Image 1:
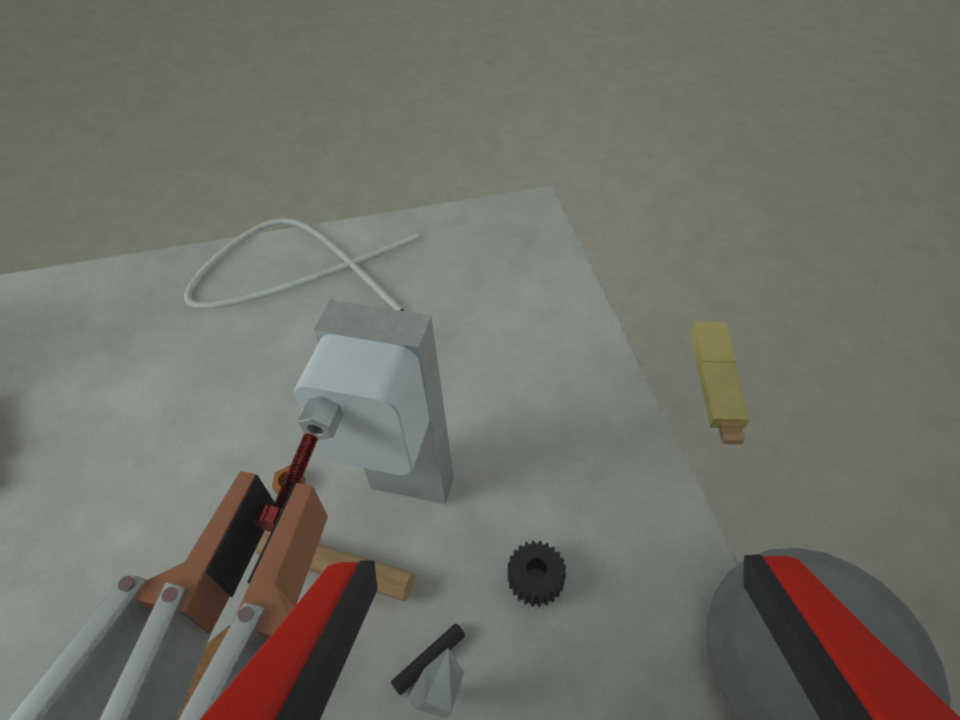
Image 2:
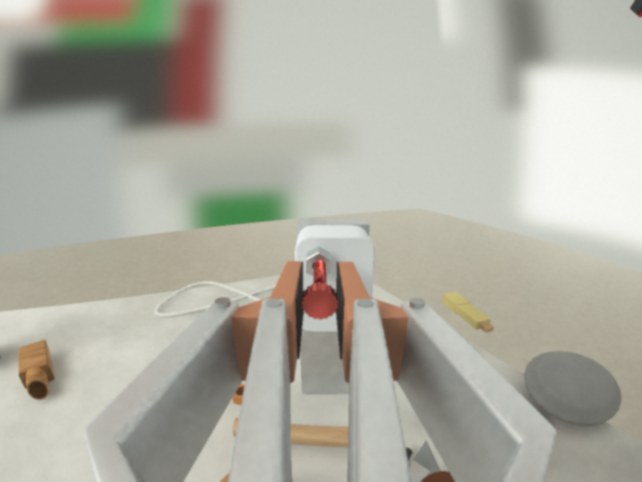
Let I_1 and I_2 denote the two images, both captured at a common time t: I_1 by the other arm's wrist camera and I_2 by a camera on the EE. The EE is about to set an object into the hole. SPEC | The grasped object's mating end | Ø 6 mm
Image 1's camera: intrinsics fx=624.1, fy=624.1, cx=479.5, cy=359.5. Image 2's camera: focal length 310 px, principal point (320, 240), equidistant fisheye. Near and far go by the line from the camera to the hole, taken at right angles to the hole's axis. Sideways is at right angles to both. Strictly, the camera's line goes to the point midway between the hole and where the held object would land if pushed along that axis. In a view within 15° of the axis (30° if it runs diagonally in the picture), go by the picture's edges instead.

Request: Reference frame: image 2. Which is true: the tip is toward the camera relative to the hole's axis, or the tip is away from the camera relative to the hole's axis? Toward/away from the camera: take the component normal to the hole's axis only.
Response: Toward

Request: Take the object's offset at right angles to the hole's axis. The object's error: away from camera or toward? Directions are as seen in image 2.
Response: Toward the camera.

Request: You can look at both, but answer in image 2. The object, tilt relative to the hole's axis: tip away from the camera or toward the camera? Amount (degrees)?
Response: Toward, 6°

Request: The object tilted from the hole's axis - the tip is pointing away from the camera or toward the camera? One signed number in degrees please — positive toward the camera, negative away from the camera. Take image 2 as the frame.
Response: 6

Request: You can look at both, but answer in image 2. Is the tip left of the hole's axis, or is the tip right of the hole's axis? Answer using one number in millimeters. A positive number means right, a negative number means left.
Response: 1

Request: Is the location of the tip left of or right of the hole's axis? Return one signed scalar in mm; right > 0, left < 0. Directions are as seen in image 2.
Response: 1
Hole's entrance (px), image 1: (315, 430)
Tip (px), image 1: (311, 436)
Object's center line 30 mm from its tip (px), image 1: (279, 511)
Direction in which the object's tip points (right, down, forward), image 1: [0.23, -0.82, 0.53]
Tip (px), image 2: (319, 265)
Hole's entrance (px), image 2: (318, 266)
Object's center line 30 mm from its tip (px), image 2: (319, 296)
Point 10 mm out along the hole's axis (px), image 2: (318, 273)
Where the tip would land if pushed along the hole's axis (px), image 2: (319, 262)
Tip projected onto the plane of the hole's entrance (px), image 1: (315, 427)
